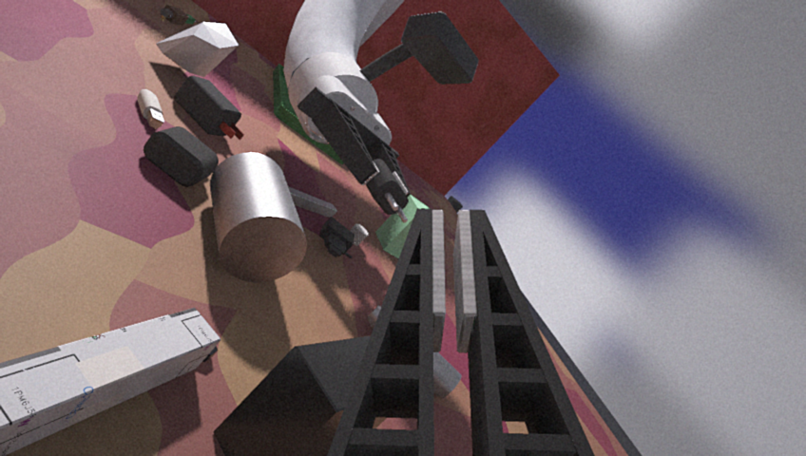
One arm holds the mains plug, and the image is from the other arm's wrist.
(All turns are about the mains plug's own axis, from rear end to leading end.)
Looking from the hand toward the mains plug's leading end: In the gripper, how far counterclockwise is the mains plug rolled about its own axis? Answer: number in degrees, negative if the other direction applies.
13
